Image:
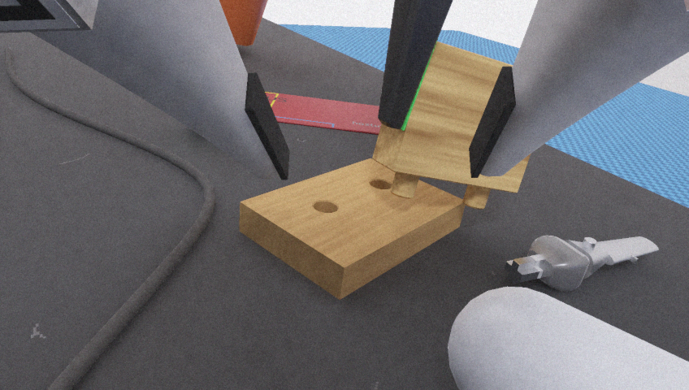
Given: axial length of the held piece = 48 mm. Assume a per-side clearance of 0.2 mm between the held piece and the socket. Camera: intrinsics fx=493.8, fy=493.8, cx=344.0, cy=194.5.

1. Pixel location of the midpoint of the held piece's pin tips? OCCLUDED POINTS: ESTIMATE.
(438, 201)

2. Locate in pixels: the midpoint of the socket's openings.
(354, 194)

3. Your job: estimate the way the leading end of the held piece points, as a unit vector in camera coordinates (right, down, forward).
[-0.24, 0.94, 0.23]

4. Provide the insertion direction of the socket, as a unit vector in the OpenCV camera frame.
[-0.12, 0.89, 0.45]

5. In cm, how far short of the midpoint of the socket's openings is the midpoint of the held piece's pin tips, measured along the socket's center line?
0.39 cm

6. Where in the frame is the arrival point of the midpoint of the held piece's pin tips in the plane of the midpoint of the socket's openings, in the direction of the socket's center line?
(436, 211)

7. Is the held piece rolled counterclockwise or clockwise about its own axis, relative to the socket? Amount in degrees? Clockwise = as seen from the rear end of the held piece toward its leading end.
28 deg clockwise

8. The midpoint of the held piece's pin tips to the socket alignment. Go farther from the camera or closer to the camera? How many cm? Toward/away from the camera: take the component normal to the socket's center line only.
0.10 cm farther

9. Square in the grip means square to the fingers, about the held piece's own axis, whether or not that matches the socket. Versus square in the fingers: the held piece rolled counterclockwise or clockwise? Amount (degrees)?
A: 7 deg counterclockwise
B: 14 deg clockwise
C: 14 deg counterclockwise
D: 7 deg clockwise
B

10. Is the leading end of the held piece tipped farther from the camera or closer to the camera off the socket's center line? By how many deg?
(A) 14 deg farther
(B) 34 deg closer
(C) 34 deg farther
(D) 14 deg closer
D

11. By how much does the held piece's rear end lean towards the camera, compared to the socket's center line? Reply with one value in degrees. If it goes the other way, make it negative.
-14

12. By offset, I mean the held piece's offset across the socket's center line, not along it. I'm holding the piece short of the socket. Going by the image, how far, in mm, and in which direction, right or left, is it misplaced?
28.4 mm, right

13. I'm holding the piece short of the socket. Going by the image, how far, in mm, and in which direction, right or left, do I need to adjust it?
28.4 mm, left

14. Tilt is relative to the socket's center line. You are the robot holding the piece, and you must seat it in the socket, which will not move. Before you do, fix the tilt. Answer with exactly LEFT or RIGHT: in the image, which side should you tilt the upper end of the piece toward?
LEFT

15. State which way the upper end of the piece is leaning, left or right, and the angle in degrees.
Right, 5 degrees
